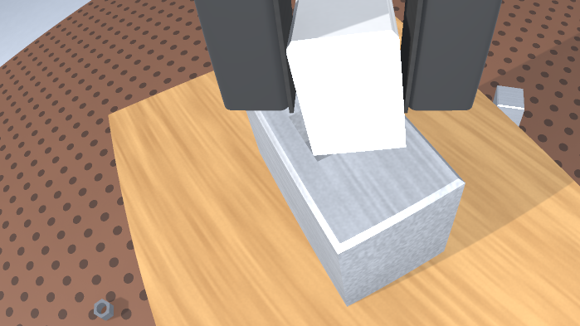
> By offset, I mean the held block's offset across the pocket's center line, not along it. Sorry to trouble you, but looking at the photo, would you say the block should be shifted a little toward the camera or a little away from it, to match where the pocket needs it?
away
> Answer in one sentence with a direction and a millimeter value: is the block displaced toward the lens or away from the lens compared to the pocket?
It is displaced 18 mm toward the lens.
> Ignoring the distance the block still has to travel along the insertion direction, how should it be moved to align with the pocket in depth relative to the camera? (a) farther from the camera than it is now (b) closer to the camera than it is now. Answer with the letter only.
a
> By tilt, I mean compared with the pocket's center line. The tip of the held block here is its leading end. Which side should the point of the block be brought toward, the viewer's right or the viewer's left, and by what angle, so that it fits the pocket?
The viewer's left, 4°
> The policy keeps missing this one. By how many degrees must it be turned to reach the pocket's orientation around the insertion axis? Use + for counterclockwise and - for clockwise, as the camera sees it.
29°
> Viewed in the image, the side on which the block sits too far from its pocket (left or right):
Right
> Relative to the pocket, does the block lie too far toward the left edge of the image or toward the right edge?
It lies too far toward the right edge.
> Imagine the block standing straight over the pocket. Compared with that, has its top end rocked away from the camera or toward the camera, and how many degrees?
Away from the camera, 5 degrees.
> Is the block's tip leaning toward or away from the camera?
It's leaning toward the camera.
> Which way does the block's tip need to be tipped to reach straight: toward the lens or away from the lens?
Away from the lens, by 5°.
